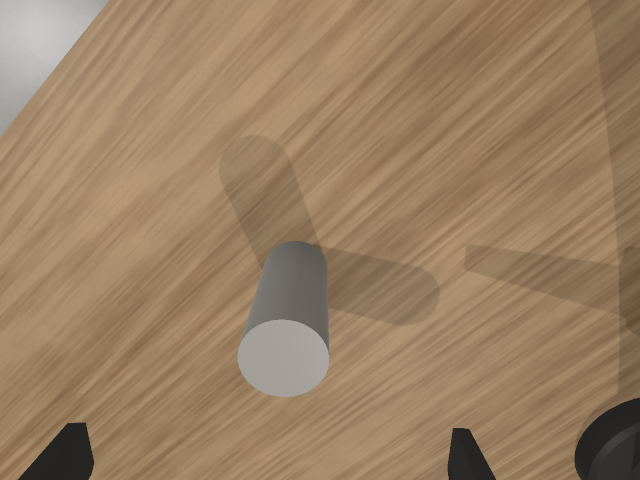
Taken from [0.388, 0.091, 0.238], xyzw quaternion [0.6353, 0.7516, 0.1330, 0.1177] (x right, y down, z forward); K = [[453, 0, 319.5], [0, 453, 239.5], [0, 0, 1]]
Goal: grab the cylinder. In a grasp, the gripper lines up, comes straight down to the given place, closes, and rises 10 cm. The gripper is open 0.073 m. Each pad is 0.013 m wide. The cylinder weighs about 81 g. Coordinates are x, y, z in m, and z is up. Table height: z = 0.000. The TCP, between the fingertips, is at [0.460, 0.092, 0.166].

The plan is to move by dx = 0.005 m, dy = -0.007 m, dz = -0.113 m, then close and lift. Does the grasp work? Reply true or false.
false
